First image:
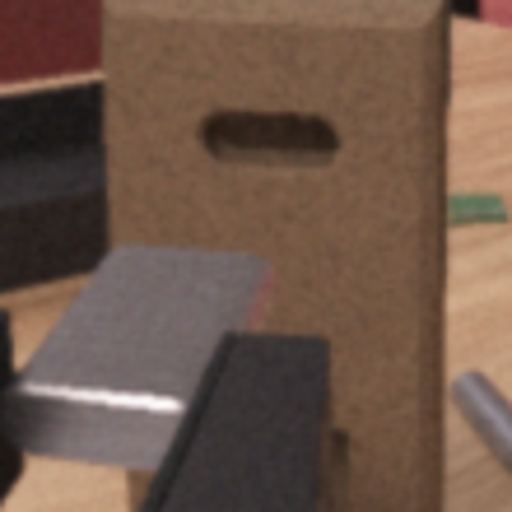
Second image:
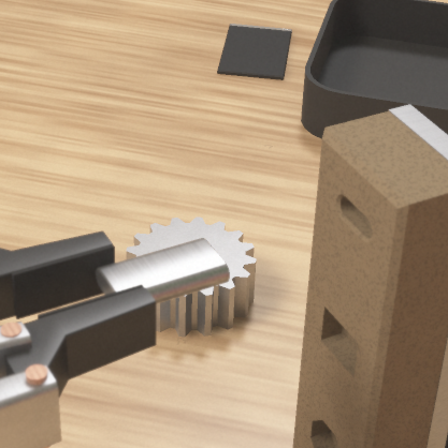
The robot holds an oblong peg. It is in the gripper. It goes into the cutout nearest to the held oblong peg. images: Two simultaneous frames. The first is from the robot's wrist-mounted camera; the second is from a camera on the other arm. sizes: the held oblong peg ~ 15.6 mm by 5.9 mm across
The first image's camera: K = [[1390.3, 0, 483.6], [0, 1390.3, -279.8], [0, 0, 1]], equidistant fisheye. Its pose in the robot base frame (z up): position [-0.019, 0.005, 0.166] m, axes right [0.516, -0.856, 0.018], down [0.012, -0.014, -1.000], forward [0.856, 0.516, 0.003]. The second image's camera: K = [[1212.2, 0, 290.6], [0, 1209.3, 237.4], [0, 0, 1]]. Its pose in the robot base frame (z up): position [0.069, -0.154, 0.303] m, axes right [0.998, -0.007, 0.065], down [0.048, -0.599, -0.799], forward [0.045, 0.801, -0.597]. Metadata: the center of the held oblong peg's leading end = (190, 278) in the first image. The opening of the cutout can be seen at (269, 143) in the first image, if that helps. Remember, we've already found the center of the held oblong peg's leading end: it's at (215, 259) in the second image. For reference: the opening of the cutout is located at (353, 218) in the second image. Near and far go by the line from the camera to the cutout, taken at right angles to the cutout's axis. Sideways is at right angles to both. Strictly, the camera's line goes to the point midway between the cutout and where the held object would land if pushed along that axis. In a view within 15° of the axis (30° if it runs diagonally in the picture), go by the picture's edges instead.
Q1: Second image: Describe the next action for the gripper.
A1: It's lined up and straight, so guide it straight in.
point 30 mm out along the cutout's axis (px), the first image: (216, 235)
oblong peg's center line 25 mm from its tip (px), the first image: (114, 408)
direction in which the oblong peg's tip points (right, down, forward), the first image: [0.02, 0.00, 1.00]
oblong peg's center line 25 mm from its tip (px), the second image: (122, 287)
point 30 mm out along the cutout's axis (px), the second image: (254, 248)
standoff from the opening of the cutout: 0.0409 m
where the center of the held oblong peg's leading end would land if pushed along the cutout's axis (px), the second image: (353, 218)
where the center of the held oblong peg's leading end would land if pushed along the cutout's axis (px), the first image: (269, 143)
